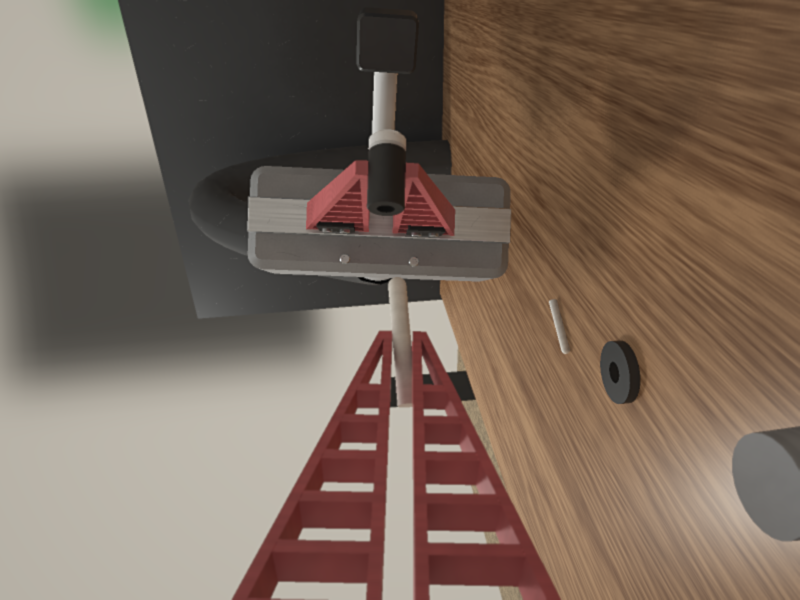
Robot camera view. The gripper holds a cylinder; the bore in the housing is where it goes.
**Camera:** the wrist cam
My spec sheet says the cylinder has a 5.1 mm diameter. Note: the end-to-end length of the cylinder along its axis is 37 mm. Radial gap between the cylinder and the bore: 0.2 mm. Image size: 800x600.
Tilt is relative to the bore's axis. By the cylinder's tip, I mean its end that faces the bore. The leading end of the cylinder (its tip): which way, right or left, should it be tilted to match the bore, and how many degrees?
Right, 5°

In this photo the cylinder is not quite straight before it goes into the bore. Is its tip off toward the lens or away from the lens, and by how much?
Away from the lens, 8°

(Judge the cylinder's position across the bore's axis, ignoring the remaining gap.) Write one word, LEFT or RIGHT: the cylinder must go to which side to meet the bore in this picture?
LEFT
